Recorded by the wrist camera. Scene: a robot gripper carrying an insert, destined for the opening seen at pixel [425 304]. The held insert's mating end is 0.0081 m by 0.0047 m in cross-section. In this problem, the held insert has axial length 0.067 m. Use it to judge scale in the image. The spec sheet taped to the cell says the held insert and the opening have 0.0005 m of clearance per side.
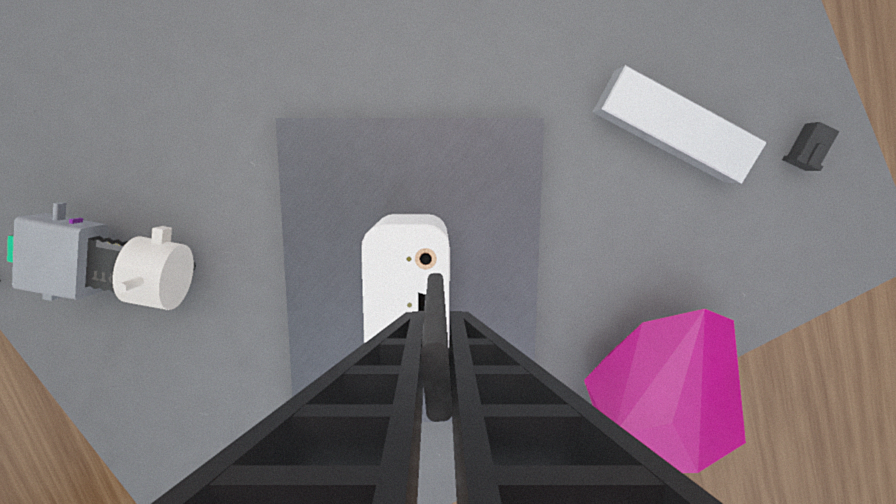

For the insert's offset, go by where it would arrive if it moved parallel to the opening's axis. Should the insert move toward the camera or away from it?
away

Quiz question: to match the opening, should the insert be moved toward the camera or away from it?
Away from it

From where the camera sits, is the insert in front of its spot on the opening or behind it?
in front

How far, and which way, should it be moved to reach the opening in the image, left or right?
3 mm left

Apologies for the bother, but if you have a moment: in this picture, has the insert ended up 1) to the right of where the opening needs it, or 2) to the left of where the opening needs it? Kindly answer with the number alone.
1

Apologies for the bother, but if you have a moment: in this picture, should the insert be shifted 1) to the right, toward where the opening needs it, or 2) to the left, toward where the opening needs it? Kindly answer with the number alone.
2

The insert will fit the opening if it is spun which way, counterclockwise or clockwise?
clockwise

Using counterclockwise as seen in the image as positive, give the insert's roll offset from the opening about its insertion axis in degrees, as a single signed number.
5
